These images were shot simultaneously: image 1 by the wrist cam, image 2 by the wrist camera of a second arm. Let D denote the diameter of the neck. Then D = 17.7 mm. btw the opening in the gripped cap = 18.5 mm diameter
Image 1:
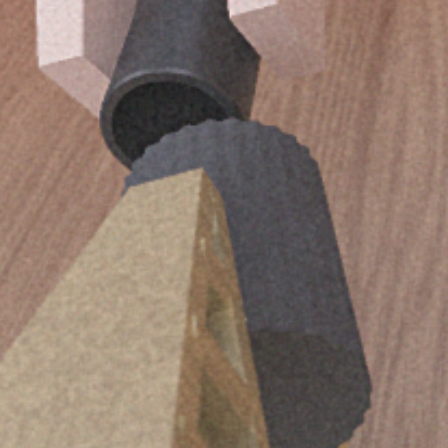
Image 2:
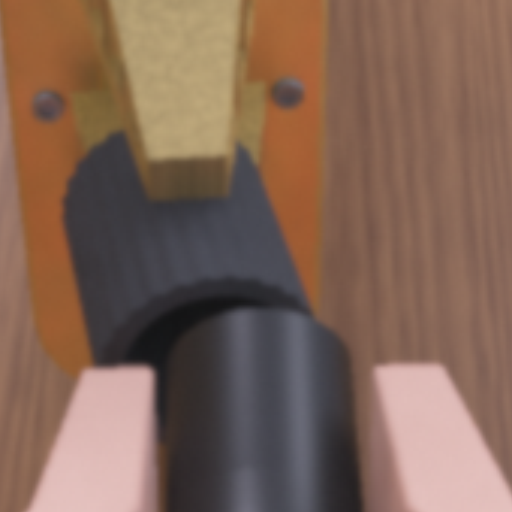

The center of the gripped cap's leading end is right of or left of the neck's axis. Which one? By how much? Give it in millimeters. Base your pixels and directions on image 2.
4.8 mm left

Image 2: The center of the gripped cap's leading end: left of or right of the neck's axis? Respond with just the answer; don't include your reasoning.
Left

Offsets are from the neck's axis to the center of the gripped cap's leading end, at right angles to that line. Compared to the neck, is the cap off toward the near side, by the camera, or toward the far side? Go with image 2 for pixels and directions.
Toward the far side, 6.5 mm.

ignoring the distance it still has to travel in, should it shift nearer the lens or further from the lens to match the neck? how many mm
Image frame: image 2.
nearer the lens, 6.5 mm

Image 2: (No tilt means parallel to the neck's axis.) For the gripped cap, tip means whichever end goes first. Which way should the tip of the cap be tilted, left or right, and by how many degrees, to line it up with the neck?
Left, 11 degrees

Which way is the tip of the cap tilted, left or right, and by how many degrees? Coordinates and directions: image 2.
Right, 11 degrees

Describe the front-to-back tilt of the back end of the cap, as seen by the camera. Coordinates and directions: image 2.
Leaning away from the camera
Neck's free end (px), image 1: (171, 130)
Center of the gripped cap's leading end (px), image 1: (222, 194)
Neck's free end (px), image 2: (259, 367)
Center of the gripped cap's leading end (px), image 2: (210, 366)
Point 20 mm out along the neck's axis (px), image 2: (254, 216)
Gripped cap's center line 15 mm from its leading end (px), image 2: (183, 273)
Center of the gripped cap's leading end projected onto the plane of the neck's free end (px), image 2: (211, 409)
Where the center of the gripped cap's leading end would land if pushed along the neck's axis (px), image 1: (228, 164)
